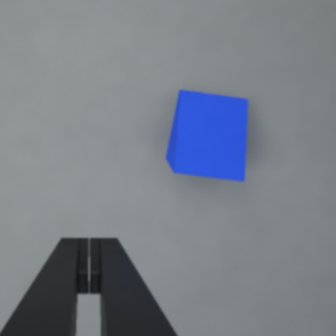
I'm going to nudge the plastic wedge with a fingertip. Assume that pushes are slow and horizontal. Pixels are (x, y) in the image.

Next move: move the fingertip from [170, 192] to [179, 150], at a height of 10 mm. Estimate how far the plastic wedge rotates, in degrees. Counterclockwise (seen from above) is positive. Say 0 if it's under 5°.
-22

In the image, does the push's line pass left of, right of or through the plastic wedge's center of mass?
Left of it

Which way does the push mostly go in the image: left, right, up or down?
up
